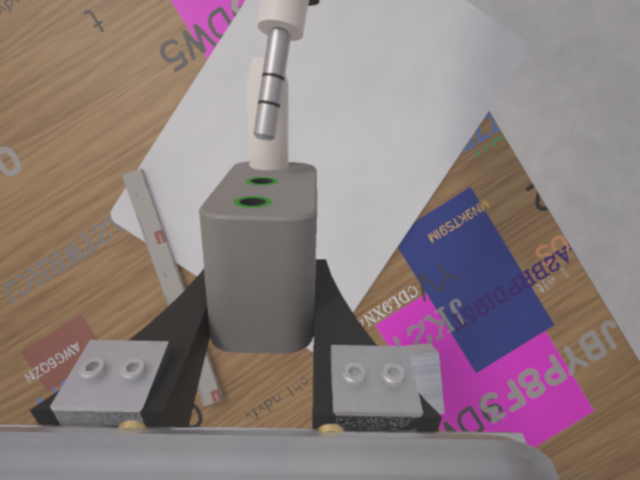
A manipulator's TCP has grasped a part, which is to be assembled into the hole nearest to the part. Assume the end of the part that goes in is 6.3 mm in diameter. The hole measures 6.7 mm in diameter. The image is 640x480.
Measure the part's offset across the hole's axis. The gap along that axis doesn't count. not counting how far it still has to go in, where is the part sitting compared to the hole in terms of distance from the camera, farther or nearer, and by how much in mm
farther, 2 mm
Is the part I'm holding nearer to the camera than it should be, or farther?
It's farther than it should be.
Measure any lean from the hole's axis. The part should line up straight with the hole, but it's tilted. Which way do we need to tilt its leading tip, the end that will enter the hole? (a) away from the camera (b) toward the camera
a
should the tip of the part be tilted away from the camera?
yes
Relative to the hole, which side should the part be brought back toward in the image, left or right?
Left
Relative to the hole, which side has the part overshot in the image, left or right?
Right
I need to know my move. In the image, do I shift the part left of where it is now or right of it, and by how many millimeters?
Left of it, 1 mm
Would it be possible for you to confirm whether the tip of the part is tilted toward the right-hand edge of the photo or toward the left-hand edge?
It is tilted toward the left-hand edge.
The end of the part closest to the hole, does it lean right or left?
It leans left.
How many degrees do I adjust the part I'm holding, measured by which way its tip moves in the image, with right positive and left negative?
10°
